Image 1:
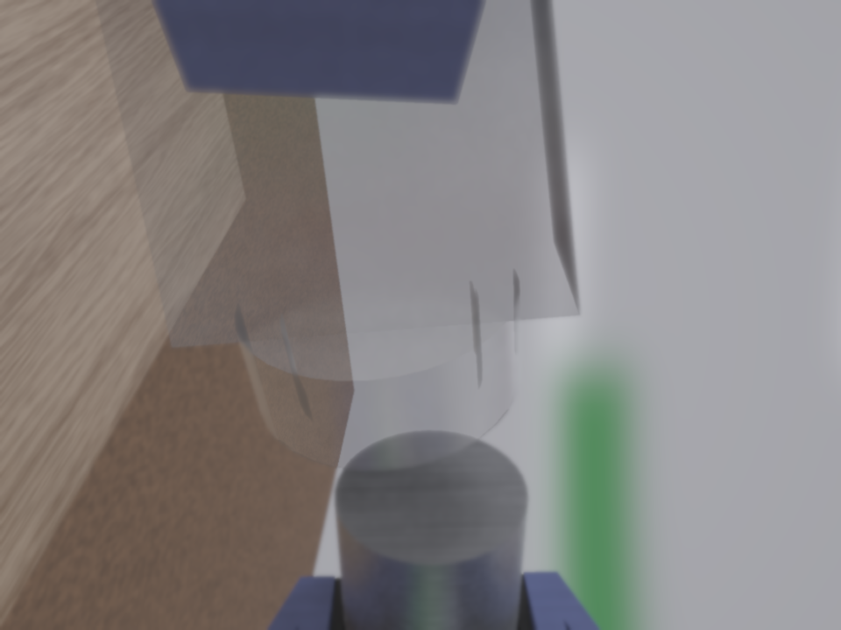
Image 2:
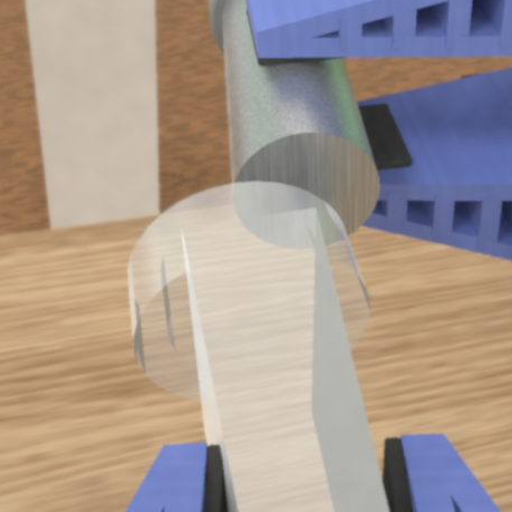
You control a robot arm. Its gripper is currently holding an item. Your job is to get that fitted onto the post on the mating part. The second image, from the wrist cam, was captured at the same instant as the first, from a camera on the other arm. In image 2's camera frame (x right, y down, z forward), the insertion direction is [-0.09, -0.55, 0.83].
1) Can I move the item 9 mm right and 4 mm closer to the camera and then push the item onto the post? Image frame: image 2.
No. Tilt the item's tail end 6° left and 5° closer to the camera, pivoting on its leading end. Then make that move, and slide it straight on.
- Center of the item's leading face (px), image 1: (390, 376)
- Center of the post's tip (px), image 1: (431, 489)
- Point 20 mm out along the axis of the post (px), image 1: (431, 308)
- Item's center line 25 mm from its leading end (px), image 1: (355, 147)
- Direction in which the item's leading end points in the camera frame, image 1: [0.09, 0.82, 0.56]
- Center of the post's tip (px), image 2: (306, 193)
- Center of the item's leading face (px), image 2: (239, 262)
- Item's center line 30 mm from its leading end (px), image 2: (288, 489)
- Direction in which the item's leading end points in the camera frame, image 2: [-0.20, -0.61, 0.77]
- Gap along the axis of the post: 7 mm
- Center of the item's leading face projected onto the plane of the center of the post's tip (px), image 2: (237, 224)
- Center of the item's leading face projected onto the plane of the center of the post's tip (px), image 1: (391, 432)
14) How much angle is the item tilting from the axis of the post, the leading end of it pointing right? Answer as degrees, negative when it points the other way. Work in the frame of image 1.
5
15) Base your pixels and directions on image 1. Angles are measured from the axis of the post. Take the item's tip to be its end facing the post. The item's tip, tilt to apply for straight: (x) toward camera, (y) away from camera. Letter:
x
